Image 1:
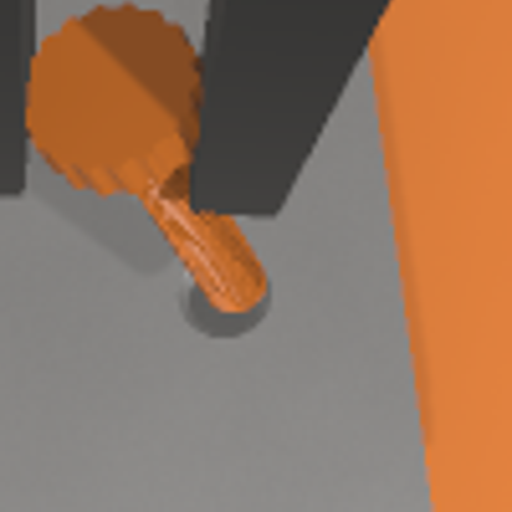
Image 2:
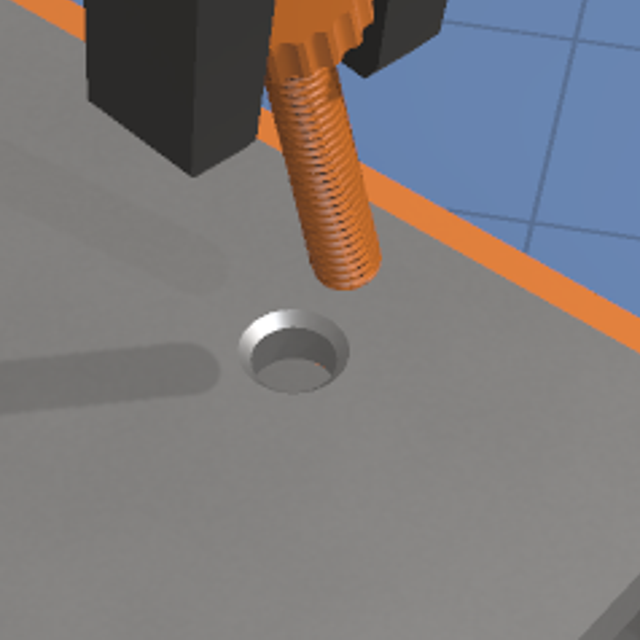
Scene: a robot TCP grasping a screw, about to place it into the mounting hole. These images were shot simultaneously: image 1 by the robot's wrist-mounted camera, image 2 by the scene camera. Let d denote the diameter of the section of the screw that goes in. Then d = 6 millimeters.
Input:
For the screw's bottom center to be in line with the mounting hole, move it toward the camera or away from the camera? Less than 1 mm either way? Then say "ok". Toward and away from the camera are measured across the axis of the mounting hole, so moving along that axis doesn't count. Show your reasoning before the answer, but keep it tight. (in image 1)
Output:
Image 1: bottom at (236, 285), mounting hole at (224, 294)
Image 2: bottom at (346, 262), mounting hole at (293, 351)
Let g be the gap along the axis, d the offset away from image 1's camera, and s the offset to the right in image 1
s ≈ 1.3 mm
In image 1 it looks 0.7 mm out along the axis: 0.38 g + 0.92 d - 0.01 s = 0.7
In image 2 it looks 7.2 mm out along the axis: 0.66 g + 0.46 d + 0.59 s = 7.2
Solving: g = 12.9 mm, d = -4.6 mm
Answer: Away
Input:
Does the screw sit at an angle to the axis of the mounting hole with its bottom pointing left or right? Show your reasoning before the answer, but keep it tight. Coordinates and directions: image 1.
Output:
Bottom at (236, 285)
30 mm back along its center line: (146, 146)
If it were straight, that would be at (222, 140)
The difference has a component of 76.6 px left
At about 12.46 px/mm, that's 76.6 / 12.46 = 6.1 mm
Its upper end leans asin(6.1 / 30) = 12° that way, so its bottom points right
Answer: Right
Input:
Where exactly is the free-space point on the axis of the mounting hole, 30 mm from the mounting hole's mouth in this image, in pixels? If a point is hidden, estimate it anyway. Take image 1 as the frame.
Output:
(209, 162)
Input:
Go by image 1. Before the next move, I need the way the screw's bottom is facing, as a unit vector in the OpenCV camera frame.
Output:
[0.26, 0.43, 0.87]
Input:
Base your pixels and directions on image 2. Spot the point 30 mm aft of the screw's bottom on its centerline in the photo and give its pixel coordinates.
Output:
(295, 52)
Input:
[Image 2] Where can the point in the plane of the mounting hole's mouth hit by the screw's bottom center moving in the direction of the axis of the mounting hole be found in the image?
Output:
(346, 367)
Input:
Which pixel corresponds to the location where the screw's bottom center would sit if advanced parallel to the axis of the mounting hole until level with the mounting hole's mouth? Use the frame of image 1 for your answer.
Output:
(241, 335)
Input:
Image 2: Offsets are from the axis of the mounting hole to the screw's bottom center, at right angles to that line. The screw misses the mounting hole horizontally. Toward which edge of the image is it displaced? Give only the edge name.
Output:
right
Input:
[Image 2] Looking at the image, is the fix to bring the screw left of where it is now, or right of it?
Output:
The fix is to bring it left.
